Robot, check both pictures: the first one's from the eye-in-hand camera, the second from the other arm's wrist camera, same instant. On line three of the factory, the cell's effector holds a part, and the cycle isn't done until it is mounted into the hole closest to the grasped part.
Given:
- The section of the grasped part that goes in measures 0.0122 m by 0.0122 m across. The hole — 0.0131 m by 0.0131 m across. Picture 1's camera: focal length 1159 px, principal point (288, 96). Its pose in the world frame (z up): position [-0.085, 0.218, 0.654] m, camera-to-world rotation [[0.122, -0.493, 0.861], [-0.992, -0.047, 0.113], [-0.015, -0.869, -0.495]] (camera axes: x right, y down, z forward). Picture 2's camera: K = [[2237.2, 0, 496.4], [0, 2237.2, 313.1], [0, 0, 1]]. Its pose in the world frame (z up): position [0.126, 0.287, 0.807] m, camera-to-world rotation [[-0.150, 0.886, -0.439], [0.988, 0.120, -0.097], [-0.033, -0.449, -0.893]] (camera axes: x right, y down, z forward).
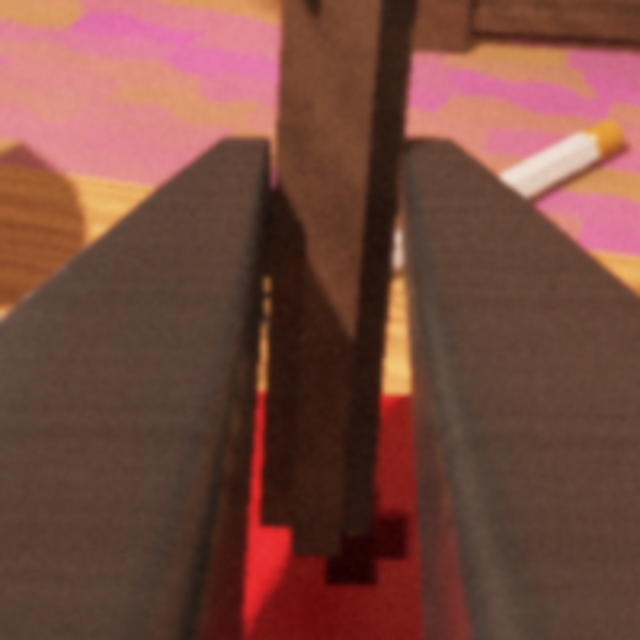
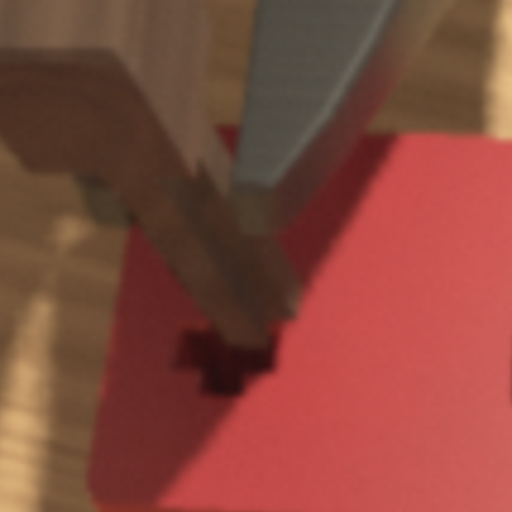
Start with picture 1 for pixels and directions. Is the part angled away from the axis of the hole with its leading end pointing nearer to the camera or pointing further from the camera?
nearer
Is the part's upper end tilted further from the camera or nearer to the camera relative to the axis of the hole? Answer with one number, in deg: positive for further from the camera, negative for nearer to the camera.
9
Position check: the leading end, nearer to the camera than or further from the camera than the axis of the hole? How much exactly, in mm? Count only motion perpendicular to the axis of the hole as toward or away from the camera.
3.7 mm nearer
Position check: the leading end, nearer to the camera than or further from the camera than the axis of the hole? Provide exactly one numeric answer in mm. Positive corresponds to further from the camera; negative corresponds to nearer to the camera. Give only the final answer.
-3.7
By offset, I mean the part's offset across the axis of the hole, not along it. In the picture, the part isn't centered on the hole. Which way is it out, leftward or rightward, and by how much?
Leftward, 4.1 mm
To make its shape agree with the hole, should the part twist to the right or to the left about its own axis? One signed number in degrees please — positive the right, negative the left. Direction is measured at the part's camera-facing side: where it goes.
0
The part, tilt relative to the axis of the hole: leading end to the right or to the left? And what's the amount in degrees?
3° left
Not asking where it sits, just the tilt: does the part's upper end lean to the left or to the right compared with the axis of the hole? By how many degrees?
3° right
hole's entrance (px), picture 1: (350, 533)
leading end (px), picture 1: (313, 519)
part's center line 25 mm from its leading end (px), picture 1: (327, 322)
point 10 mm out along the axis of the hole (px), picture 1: (351, 471)
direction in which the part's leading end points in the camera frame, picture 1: [-0.05, 0.93, 0.35]
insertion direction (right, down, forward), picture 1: [0.02, 0.87, 0.50]
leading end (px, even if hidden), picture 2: (254, 302)
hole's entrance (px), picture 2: (226, 349)
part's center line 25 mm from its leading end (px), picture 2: (212, 236)
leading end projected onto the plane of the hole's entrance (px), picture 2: (261, 324)
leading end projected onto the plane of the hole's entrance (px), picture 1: (314, 559)
